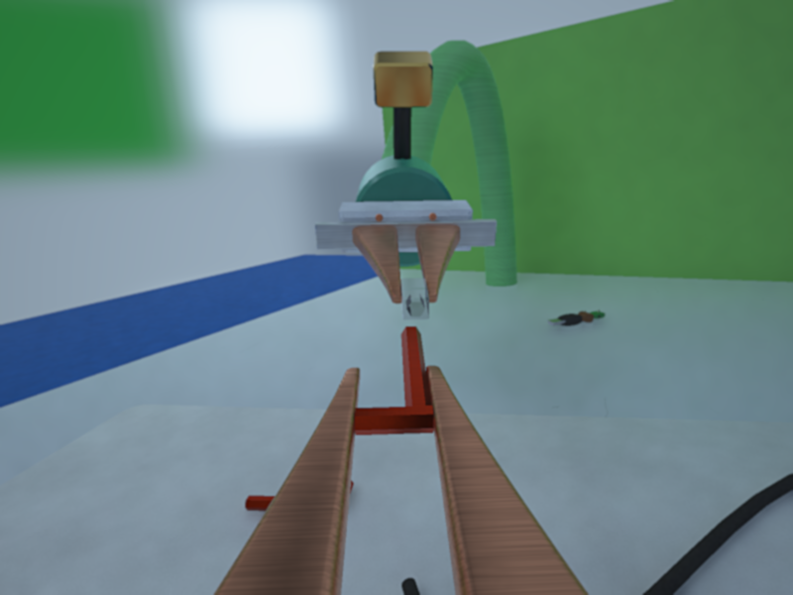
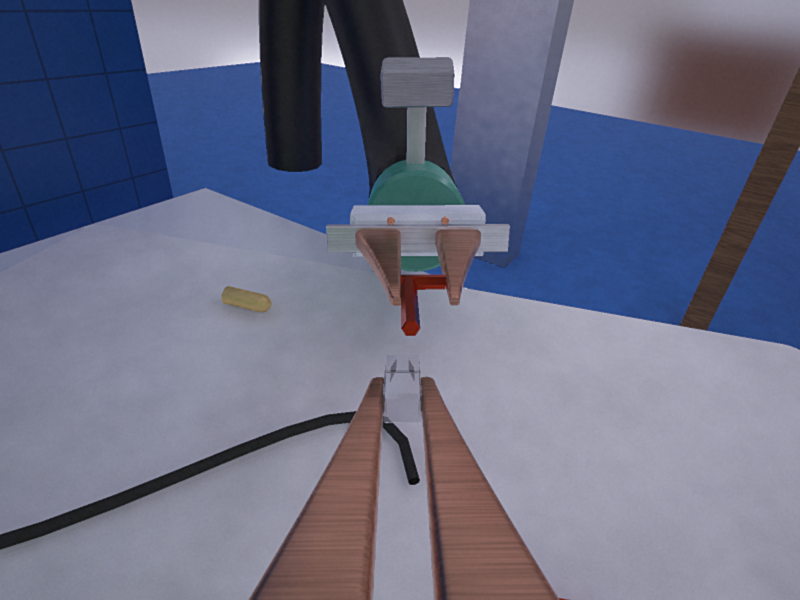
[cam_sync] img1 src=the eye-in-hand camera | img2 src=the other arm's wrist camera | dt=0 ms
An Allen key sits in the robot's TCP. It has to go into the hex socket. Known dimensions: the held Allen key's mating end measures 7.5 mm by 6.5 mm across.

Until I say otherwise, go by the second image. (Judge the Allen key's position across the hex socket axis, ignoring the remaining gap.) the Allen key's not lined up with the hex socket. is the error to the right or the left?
to the right
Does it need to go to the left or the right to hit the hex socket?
left
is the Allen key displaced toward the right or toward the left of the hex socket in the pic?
toward the right
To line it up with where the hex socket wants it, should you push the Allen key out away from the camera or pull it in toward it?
Push out
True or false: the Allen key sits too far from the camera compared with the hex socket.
False
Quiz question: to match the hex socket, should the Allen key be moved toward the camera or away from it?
Away from it
